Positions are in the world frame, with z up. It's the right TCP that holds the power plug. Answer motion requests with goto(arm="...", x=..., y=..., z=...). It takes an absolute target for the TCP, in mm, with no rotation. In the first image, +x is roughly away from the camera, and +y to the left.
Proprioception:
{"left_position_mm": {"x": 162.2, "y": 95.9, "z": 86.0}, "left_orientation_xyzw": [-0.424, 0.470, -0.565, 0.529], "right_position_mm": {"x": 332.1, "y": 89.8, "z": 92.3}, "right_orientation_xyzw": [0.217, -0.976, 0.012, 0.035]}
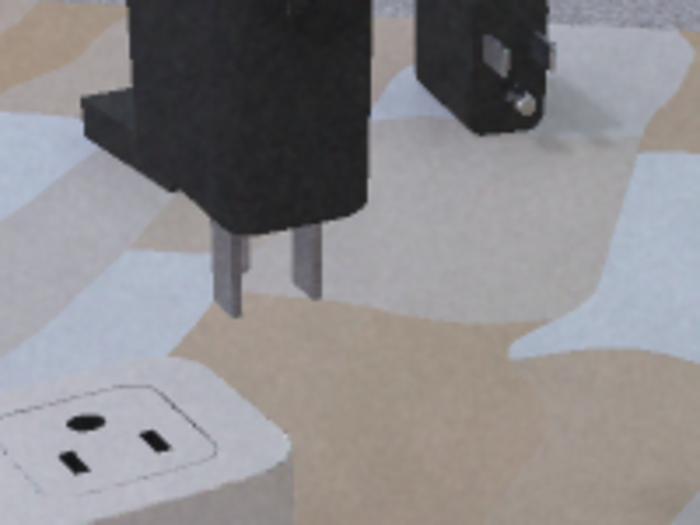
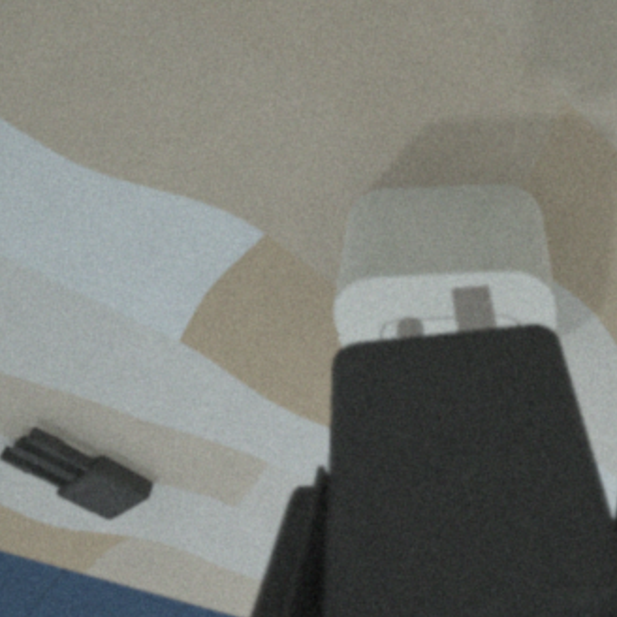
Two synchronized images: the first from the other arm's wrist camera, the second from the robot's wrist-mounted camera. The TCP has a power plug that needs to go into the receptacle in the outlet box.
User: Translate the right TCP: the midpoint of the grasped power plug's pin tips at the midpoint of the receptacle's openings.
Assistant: goto(arm="right", x=321.1, y=113.3, z=75.1)
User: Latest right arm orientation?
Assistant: [0.217, -0.976, 0.012, 0.035]
